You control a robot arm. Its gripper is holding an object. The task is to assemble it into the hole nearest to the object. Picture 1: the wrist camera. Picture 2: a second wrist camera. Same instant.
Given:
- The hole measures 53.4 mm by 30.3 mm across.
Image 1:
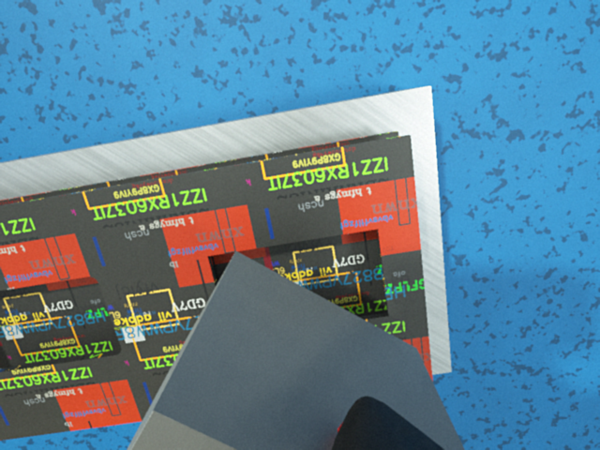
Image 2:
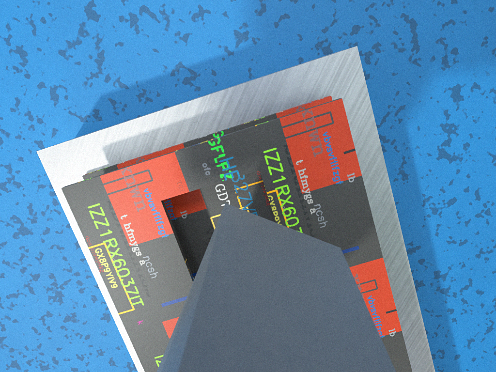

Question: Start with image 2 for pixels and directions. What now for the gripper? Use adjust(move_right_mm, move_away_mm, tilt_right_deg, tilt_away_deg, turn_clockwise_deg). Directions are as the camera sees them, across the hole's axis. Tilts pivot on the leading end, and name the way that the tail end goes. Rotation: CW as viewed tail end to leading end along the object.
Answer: adjust(-1.5, 0.6, 2, -1, -40)
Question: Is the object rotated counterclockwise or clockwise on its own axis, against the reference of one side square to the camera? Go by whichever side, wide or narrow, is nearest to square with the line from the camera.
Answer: clockwise
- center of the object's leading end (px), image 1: (300, 344)
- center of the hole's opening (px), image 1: (300, 286)
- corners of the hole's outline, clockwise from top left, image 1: (207, 256), (378, 228), (388, 316), (229, 339)
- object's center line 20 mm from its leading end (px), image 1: (299, 399)
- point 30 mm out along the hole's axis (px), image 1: (299, 340)
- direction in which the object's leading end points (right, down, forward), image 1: [0.02, -0.27, 0.96]
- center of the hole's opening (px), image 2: (238, 265)
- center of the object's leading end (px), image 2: (241, 318)
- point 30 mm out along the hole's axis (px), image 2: (235, 322)
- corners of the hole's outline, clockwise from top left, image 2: (160, 200), (259, 169), (309, 324), (219, 350)
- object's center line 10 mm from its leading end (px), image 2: (239, 345)
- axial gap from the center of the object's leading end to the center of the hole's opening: 0.029 m
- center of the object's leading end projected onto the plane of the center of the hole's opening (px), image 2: (243, 263)
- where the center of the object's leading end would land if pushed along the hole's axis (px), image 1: (301, 291)
